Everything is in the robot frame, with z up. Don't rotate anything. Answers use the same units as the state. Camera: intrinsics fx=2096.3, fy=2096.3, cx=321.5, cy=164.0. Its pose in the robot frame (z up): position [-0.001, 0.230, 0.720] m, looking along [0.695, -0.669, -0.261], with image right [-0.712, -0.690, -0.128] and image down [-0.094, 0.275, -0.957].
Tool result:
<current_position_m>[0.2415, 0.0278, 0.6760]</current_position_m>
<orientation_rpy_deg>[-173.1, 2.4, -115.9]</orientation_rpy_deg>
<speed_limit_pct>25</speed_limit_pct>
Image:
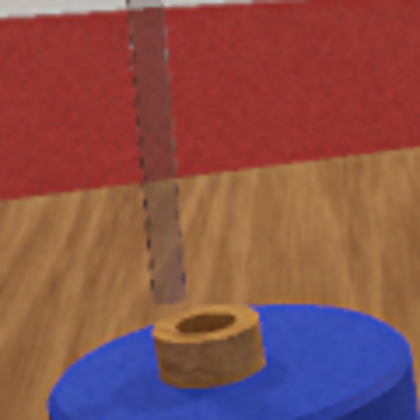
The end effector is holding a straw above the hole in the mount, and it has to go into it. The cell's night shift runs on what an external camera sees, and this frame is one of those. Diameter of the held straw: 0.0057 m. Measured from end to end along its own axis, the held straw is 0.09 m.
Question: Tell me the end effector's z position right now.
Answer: 0.6760 m

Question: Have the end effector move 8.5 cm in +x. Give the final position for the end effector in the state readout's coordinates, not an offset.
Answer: [0.3265, 0.0278, 0.6760]
